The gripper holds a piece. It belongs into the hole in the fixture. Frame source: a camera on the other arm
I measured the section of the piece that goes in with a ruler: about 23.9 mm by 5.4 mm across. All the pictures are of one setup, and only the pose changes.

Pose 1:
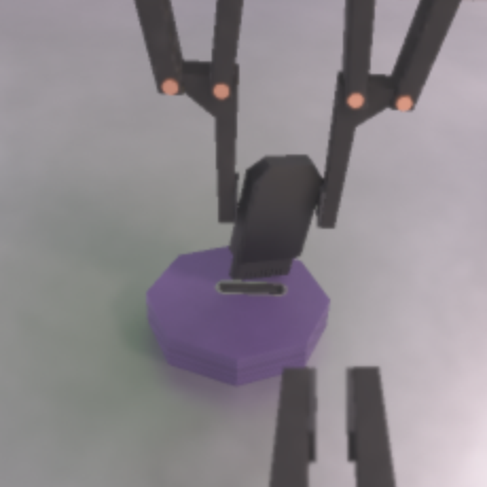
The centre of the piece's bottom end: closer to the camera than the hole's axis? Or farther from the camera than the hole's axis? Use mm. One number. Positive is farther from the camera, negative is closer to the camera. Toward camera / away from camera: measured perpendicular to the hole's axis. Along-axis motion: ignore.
5
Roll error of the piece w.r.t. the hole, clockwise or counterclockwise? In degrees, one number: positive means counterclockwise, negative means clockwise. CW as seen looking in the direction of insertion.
23
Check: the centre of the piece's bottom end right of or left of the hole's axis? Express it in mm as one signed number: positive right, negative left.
3
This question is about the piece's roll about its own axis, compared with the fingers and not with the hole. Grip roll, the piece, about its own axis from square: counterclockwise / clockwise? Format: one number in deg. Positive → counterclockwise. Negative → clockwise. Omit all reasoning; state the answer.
22
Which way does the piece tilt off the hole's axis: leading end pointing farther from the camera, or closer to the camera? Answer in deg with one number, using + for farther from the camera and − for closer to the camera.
3
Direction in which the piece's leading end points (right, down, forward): [-0.25, 0.73, 0.64]
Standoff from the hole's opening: 4 mm

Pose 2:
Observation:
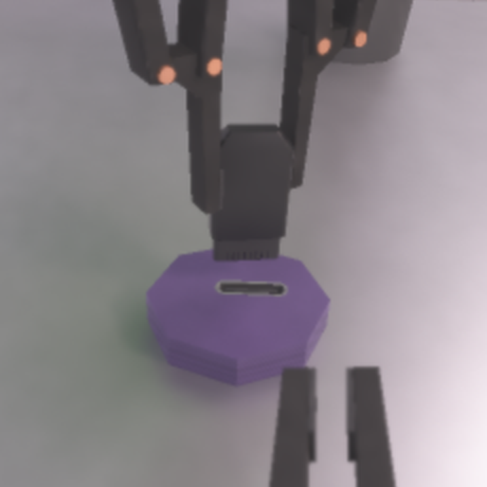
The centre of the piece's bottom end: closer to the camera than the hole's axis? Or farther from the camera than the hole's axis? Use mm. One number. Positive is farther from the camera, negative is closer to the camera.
1
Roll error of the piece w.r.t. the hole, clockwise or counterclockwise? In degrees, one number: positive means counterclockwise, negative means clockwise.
10
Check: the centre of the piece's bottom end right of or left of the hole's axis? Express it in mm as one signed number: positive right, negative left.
-3
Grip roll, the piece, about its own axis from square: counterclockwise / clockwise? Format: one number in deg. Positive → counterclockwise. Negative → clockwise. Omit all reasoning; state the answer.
-24
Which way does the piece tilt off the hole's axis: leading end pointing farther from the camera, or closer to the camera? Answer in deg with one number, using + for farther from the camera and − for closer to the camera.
-2
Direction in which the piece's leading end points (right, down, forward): [-0.10, 0.80, 0.59]
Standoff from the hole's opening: 14 mm
